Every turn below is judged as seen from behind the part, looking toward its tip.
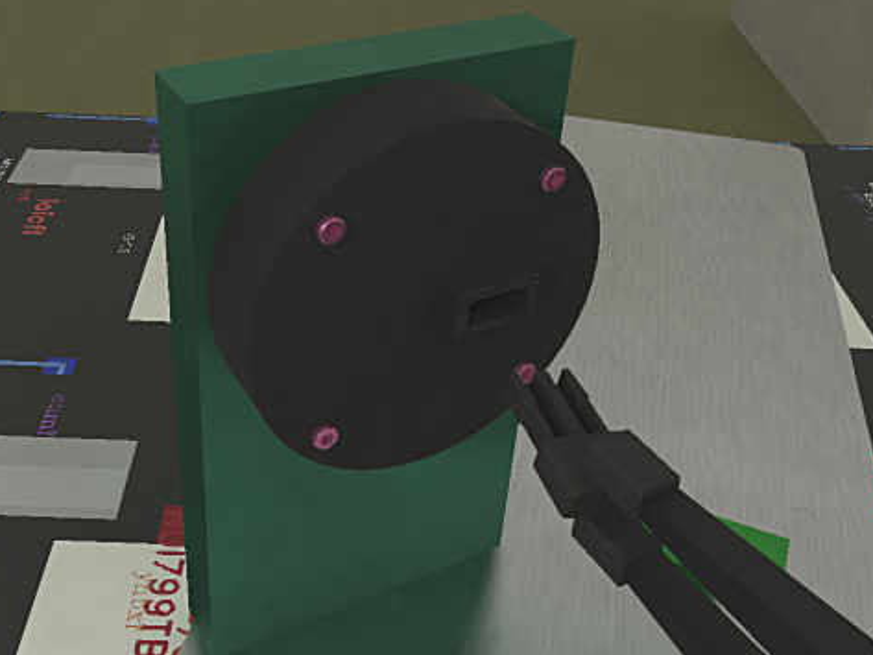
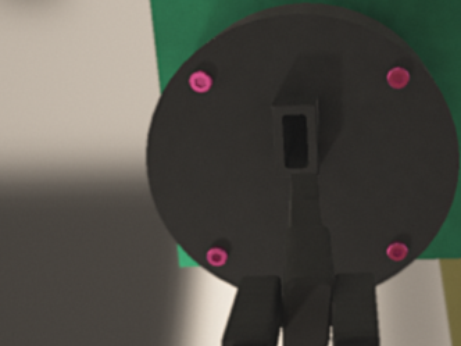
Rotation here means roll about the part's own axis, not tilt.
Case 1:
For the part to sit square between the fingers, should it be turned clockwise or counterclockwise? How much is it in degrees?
Counterclockwise, 6°
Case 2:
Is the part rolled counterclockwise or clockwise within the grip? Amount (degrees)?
Clockwise, 6°
